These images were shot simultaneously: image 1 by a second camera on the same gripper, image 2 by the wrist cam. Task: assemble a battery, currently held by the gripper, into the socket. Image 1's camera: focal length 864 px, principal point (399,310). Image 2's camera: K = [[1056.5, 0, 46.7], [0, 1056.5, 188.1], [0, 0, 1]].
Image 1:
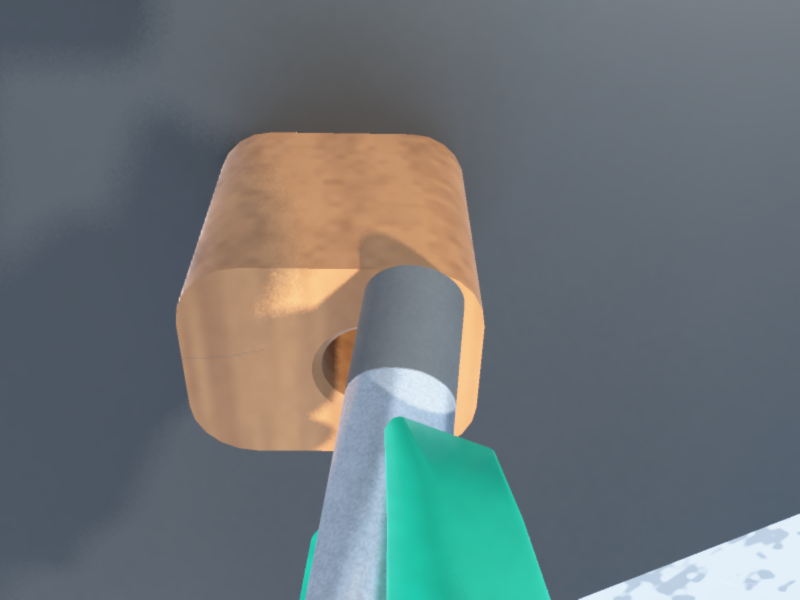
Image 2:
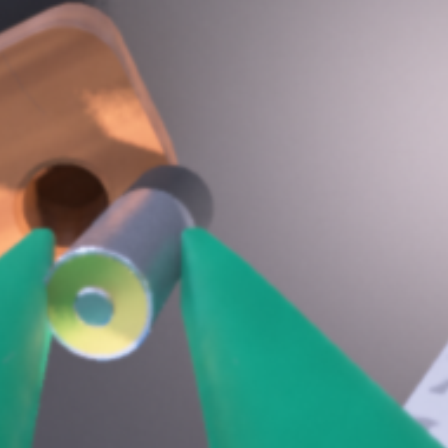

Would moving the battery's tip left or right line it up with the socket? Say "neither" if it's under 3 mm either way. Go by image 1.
Left
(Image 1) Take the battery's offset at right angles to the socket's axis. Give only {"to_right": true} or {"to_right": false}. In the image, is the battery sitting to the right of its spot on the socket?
{"to_right": true}
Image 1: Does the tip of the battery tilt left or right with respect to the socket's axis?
Right
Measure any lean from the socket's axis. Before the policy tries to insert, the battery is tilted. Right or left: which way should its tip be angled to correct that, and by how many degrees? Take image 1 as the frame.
Left, 7 degrees
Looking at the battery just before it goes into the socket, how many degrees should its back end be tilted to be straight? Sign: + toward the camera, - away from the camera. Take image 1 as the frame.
+12°
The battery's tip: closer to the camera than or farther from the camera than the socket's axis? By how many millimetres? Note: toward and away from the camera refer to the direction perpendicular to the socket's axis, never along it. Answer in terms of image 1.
16.4 mm closer
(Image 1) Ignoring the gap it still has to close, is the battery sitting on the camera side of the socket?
Yes
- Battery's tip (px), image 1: (414,298)
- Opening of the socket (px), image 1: (369,371)
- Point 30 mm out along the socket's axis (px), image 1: (365,524)
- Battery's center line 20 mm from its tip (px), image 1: (398,415)
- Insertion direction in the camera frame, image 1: [-0.01, -0.60, 0.80]
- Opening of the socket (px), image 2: (65,208)
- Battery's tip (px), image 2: (170,206)
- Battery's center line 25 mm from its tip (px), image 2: (138,248)
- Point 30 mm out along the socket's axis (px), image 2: (56,265)
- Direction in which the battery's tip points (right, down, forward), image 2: [0.29, -0.23, 0.93]
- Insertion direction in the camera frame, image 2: [0.06, -0.25, 0.97]
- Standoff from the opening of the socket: 3.5 mm
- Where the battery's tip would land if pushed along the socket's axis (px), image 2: (169,200)
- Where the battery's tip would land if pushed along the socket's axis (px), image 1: (413,284)
